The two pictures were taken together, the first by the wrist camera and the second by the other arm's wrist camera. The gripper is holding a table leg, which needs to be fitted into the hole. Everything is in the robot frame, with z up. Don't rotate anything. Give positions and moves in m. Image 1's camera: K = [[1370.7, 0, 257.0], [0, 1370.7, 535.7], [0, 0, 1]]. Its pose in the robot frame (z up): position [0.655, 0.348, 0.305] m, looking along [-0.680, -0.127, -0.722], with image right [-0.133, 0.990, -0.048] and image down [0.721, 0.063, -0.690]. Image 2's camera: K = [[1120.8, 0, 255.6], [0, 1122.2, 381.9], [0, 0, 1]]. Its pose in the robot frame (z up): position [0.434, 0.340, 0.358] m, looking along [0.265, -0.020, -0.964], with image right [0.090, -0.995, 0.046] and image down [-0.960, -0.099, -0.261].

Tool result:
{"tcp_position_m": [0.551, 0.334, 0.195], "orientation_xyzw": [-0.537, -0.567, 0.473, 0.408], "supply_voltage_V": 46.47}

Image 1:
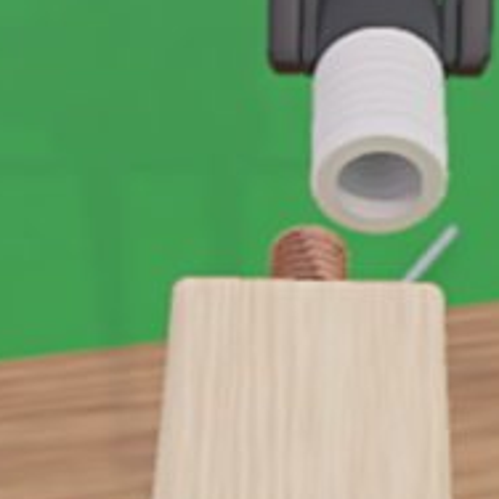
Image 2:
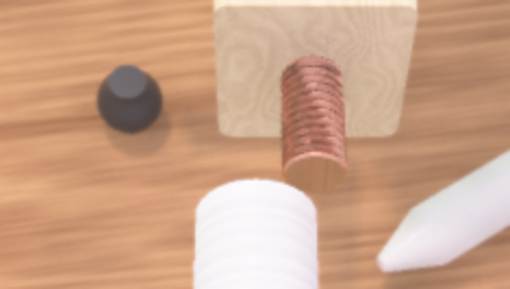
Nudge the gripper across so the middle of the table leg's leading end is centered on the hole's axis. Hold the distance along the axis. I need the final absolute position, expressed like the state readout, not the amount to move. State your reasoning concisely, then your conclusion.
Now at [0.551, 0.334, 0.195]
Move by [0.000, 0.009, 0.003]
x: 0.551 + 0.000 = 0.551
y: 0.334 + 0.009 = 0.343
z: 0.195 + 0.003 = 0.198
So: [0.551, 0.343, 0.198]
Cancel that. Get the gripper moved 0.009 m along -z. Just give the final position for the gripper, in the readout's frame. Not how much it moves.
[0.551, 0.334, 0.186]
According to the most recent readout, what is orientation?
[-0.537, -0.567, 0.473, 0.408]
